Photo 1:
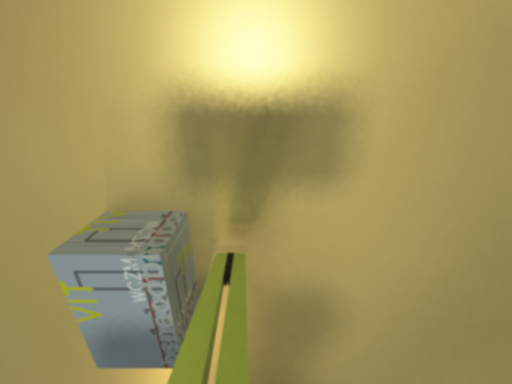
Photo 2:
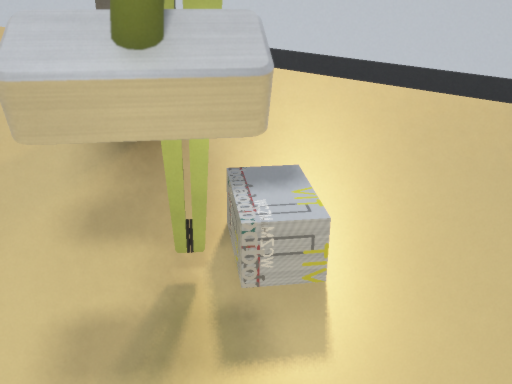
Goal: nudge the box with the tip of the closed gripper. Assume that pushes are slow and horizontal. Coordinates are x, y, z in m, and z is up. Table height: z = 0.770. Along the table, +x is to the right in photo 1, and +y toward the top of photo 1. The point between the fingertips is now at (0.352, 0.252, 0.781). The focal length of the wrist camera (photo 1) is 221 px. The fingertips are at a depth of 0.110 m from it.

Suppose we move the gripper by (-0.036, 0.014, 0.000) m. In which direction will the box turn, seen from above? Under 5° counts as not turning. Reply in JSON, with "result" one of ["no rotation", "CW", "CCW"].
{"result": "CCW"}
